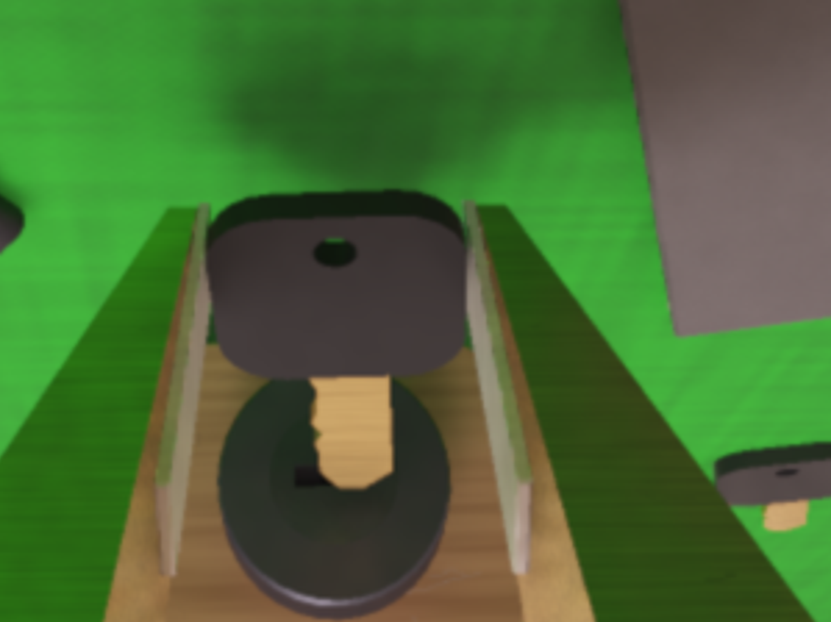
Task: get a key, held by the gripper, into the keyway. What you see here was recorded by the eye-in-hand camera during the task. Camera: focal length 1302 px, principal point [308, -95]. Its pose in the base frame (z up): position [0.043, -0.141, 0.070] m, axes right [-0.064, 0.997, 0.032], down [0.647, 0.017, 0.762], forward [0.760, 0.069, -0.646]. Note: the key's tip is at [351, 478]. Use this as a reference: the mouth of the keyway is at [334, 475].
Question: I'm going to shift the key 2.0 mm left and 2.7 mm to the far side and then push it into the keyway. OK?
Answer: Not yet. Tilt the key's tail end 3° right and 13° to the near side, pivoting on its tip. Then make that move, and slide it straight in.
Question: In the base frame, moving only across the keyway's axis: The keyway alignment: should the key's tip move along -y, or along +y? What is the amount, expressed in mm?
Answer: -y, 1.8 mm
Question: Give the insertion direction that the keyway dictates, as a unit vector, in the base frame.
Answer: [1.00, 0.08, 0.00]
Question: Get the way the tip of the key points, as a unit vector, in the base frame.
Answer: [0.97, 0.11, 0.24]
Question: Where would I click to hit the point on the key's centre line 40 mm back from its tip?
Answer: [334, 233]
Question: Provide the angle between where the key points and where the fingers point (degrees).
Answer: 73°
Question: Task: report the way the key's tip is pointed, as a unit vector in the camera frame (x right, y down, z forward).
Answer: [0.06, 0.81, 0.59]
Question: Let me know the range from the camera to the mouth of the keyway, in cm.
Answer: 16.1 cm
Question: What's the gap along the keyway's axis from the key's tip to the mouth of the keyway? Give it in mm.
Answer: 8.1 mm
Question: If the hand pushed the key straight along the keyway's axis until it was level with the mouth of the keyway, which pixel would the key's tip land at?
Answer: [351, 500]
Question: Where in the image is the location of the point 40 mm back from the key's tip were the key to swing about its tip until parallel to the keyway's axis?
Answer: [356, 330]
